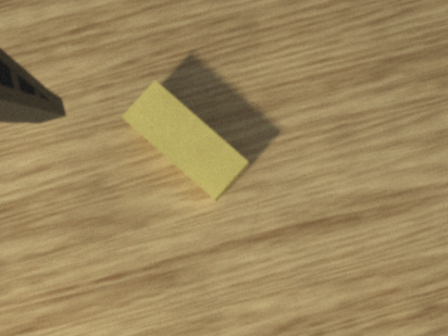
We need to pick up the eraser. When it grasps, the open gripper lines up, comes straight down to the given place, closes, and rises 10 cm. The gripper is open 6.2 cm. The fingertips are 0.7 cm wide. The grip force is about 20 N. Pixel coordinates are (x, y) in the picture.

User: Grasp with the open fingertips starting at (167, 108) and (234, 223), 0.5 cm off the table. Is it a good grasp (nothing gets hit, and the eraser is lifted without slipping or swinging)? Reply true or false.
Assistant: false
